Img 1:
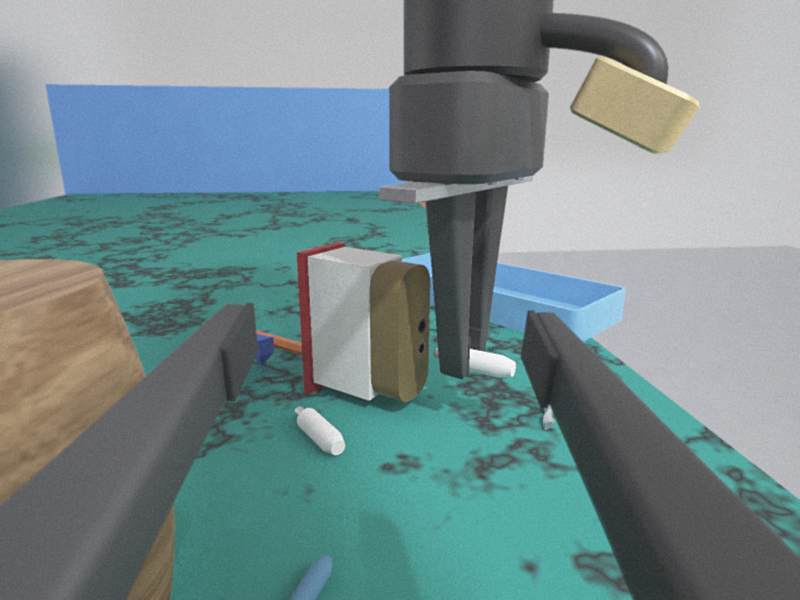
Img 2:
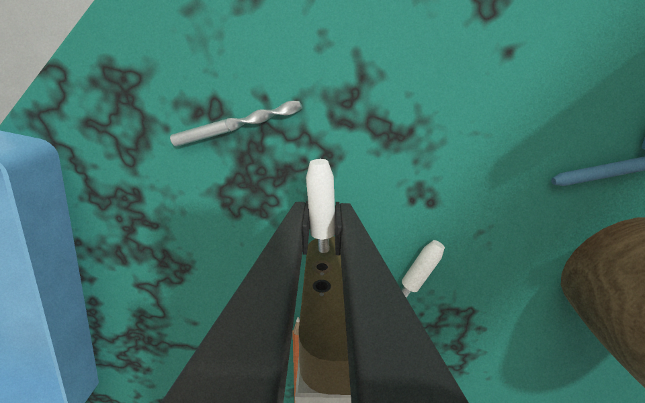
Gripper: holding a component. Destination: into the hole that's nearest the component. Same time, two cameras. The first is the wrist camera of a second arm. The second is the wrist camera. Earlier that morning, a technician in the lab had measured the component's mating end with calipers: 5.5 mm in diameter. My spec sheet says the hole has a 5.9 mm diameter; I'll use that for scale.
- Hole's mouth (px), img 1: [421, 348]
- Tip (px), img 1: [435, 352]
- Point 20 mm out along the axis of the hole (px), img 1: [451, 355]
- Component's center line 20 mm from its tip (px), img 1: [467, 359]
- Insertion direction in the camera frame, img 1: [-0.83, -0.17, 0.53]
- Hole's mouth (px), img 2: [322, 266]
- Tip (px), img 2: [324, 250]
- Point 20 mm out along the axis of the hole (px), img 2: [323, 233]
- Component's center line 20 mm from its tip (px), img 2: [322, 216]
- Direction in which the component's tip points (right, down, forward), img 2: [0.04, 0.90, 0.43]
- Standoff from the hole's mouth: 10 mm
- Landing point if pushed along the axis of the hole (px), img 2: [323, 266]
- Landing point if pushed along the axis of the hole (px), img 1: [420, 349]
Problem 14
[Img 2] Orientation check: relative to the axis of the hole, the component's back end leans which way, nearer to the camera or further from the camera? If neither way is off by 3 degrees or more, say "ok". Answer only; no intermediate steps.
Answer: ok
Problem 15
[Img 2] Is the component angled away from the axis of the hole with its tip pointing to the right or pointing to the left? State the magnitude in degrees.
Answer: Right, 4.2 degrees
